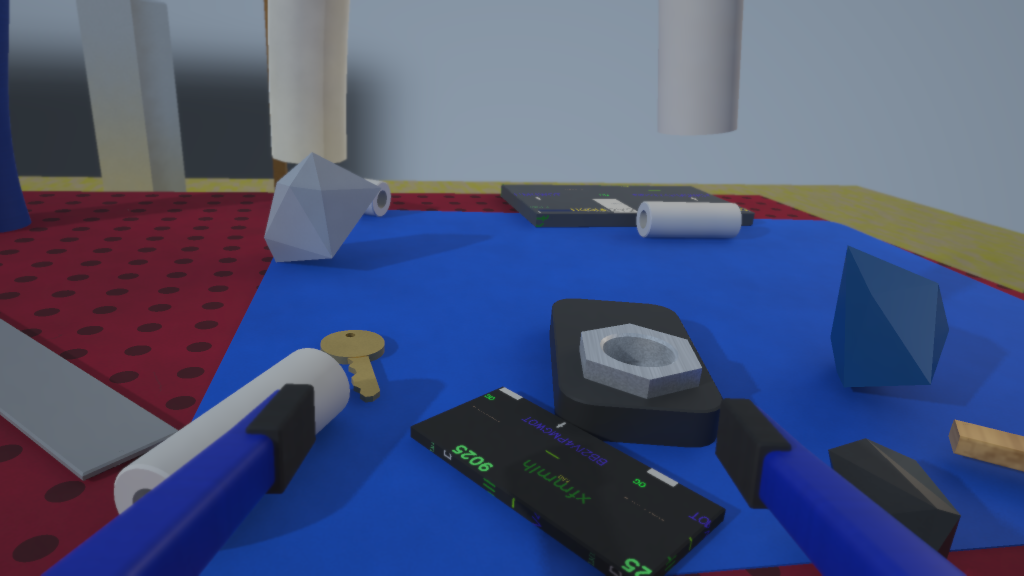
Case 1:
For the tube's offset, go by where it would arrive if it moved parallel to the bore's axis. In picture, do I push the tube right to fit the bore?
No
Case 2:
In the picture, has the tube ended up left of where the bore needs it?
No
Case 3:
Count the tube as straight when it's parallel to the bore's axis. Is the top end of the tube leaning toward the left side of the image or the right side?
Left side
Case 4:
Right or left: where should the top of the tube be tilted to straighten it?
right
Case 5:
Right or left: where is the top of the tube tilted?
left
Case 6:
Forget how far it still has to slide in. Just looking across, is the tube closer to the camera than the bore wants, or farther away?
farther away
